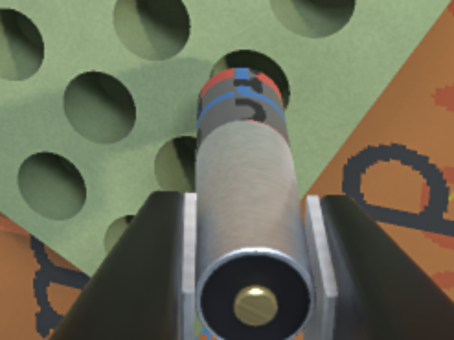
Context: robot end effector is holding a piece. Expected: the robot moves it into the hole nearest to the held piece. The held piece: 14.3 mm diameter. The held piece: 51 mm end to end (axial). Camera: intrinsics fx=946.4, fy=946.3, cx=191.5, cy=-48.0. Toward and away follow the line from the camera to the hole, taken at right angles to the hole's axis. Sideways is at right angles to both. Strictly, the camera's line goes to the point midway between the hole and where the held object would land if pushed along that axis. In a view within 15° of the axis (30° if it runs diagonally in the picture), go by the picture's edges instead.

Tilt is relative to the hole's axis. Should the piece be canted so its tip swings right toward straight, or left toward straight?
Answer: Right
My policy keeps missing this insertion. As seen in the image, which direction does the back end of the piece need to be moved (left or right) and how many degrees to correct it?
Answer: Left, 16 degrees
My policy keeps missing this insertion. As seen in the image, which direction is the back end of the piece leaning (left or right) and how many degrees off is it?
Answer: Right, 16 degrees
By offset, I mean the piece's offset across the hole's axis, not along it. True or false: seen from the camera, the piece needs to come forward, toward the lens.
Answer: False
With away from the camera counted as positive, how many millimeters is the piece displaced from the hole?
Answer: -1.4 mm
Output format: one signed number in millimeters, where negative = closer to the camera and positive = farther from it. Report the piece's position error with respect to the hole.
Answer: -1.4
